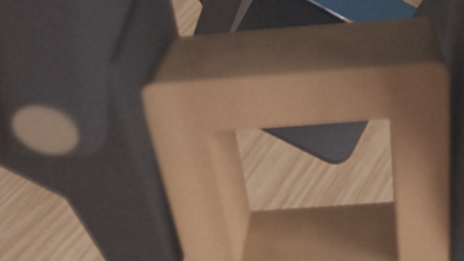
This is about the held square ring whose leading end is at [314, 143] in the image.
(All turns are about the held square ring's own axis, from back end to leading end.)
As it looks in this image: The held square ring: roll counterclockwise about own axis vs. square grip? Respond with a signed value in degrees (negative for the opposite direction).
5
